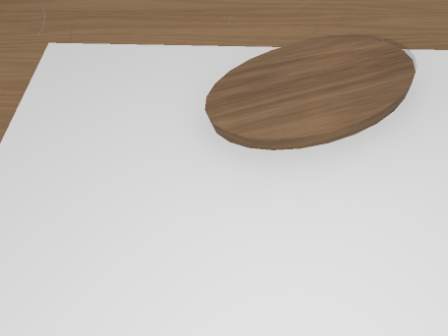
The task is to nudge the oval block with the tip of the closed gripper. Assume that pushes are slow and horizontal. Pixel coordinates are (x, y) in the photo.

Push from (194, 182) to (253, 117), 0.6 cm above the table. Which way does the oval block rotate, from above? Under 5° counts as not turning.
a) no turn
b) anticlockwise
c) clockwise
c
